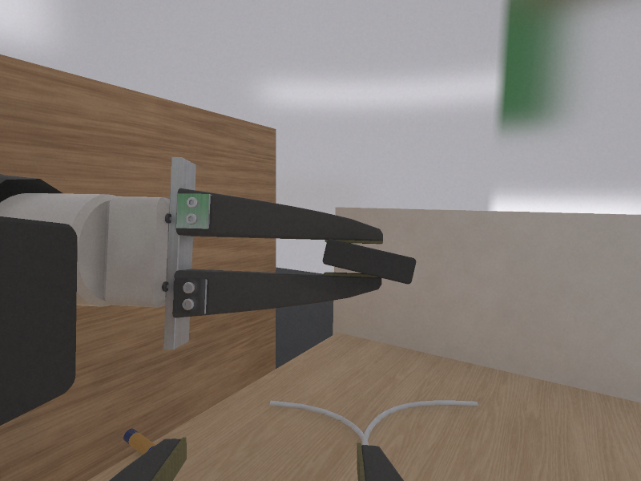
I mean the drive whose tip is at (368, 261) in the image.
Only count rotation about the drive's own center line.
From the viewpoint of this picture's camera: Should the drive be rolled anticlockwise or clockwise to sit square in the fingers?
Anticlockwise
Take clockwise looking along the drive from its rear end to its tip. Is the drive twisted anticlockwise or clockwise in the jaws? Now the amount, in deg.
11 degrees anticlockwise
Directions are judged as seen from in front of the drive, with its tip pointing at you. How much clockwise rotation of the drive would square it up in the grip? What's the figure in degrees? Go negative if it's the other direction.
-11
